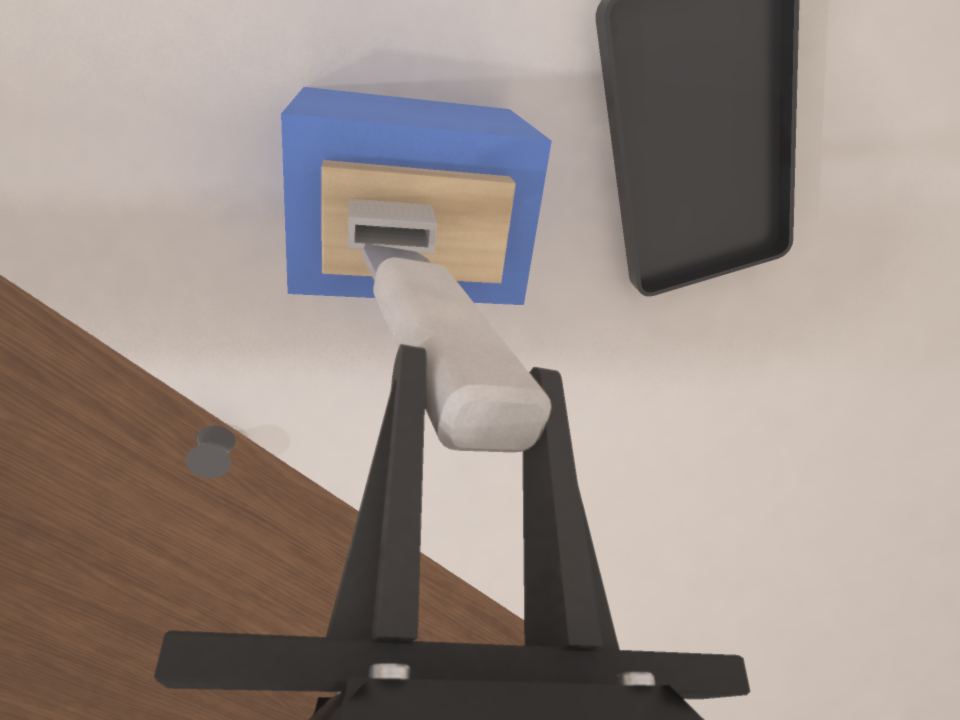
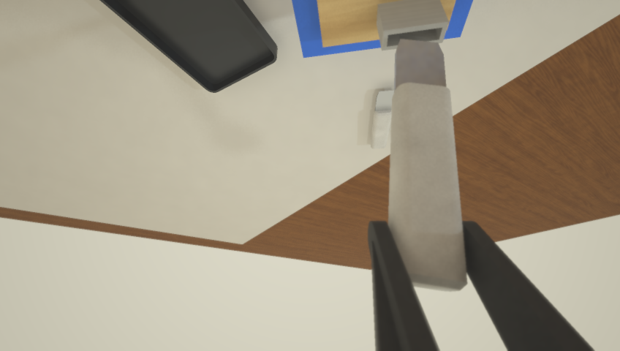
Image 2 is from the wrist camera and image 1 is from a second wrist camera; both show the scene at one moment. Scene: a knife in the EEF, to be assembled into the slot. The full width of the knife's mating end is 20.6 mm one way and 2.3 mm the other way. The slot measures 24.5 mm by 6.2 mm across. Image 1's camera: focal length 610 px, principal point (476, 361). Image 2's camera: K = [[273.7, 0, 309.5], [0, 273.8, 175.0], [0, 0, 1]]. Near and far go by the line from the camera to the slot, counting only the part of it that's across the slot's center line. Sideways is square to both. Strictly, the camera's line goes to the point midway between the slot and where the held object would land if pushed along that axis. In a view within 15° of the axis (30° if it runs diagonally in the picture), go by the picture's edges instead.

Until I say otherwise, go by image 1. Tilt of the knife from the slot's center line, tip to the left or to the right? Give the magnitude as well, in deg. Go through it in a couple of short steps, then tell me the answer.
Tip at (390, 249)
50 mm back along its center line: (427, 308)
If it were straight, that would be at (395, 316)
The difference has a component of 31.9 px to the right
At about 3.94 px/mm, that's 31.9 / 3.94 = 8.1 mm
Its back end leans asin(8.1 / 50) = 9° that way, so its tip points to the left
Answer: left, 9°
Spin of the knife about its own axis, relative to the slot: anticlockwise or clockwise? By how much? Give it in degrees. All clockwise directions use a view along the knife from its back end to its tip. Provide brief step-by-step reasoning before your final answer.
Across its tip, its midline runs from (365, 244) to (415, 253)
Matched to the slot, that would run from (364, 248) to (416, 249)
So it's rolled about 9° clockwise
Answer: clockwise, 9°
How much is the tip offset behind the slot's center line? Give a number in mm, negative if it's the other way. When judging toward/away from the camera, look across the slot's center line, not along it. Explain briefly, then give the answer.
Image 1: tip at (390, 249), slot at (392, 236)
Image 2: tip at (418, 41), slot at (413, 37)
Let g be the gap along the axis, d the offset away from image 1's camera, and s the offset to the right in image 1
s ≈ -0.9 mm
In image 1 it looks 4.0 mm out along the axis: 0.32 g + 0.95 d + 0.01 s = 4.0
In image 2 it looks 2.6 mm out along the axis: 0.62 g - 0.76 d - 0.21 s = 2.6
Solving: g = 6.4 mm, d = 2.1 mm
Answer: 2.1
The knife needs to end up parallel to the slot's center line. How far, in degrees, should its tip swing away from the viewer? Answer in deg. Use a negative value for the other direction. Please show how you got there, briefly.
Tip at (390, 249)
50 mm back along its center line: (427, 308)
If it were straight, that would be at (395, 316)
The difference has a component of 4.0 px toward the viewer
At about 3.55 px/mm, that's 4.0 / 3.55 = 1.1 mm
Its back end leans asin(1.1 / 50) = 1° that way, so its tip points away from the viewer
Answer: -1
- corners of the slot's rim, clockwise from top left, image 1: (354, 224), (429, 229), (428, 247), (354, 242)
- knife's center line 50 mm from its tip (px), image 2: (421, 132)
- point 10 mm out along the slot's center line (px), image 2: (417, 51)
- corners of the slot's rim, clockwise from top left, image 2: (388, 35), (442, 27), (439, 39), (386, 46)
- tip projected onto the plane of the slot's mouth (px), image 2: (415, 32)
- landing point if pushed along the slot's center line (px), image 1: (390, 242)
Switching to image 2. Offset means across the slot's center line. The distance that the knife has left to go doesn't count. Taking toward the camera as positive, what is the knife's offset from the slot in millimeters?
1.8 mm
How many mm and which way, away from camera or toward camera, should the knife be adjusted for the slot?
1.8 mm away from the camera.
